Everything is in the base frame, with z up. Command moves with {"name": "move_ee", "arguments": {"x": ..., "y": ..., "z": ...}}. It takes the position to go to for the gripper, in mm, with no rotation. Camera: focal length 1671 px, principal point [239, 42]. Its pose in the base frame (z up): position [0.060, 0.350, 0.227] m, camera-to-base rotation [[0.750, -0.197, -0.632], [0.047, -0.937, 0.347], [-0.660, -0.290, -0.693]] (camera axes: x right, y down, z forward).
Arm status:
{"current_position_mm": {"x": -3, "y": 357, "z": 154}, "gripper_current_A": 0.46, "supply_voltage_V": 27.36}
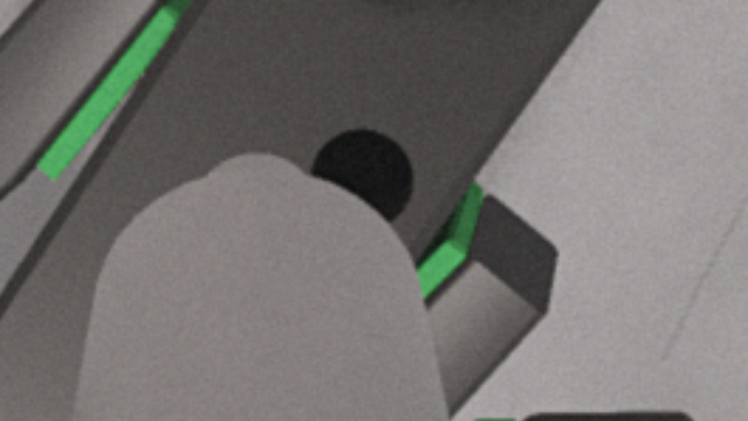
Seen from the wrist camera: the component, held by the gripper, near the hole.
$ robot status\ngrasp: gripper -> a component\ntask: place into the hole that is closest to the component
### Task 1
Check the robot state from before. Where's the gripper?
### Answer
{"x": -3, "y": 357, "z": 154}
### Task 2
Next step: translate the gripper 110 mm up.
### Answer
{"name": "move_ee", "arguments": {"x": -3, "y": 357, "z": 264}}
